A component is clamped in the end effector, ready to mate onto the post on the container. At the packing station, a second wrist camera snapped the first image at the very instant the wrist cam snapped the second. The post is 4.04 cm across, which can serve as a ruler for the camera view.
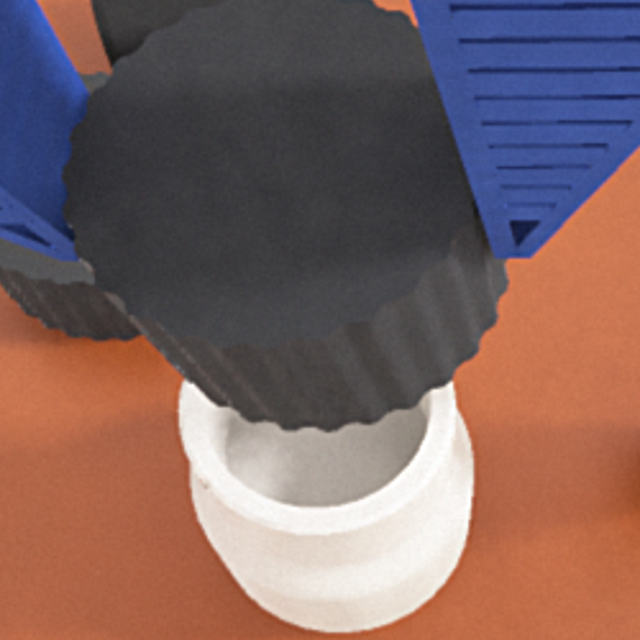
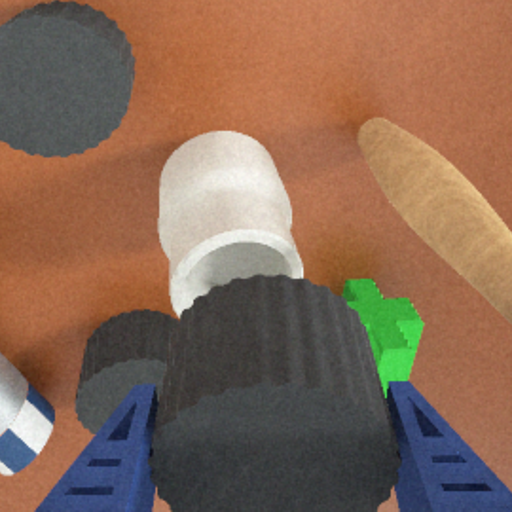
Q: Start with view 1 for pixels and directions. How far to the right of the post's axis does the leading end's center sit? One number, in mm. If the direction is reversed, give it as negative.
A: 5.3
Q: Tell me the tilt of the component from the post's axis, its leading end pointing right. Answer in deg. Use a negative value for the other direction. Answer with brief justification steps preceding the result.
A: Leading end at (331, 265)
20 mm back along its center line: (283, 172)
If it were straight, that would be at (315, 173)
The difference has a component of 31.3 px left
At about 9.19 px/mm, that's 31.3 / 9.19 = 3.4 mm
Its back end leans asin(3.4 / 20) = 10° that way, so its leading end points right
Answer: 10
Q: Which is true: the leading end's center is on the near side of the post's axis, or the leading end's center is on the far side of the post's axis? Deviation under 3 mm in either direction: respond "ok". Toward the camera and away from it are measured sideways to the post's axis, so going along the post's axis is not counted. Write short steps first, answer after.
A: View 1: leading end at (331, 265), post at (319, 403)
View 2: leading end at (269, 351), post at (238, 287)
Let g be the gap along the axis, d the offset away from view 1's camera, and s the offset to the right in view 1
s ≈ 5.3 mm
In view 1 it looks 17.0 mm out along the axis: 0.41 g + 0.91 d - 0.04 s = 17.0
In view 2 it looks 14.6 mm out along the axis: 0.73 g - 0.68 d - 0.11 s = 14.6
Solving: g = 27.1 mm, d = 6.7 mm
Answer: Far side
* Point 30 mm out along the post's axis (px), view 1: (296, 307)
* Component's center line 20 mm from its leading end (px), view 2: (273, 452)
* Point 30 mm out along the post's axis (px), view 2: (258, 391)
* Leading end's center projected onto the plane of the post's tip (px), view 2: (249, 264)
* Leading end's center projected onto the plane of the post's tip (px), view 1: (346, 357)
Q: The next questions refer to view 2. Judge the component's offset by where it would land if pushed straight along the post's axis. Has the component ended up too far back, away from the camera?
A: No
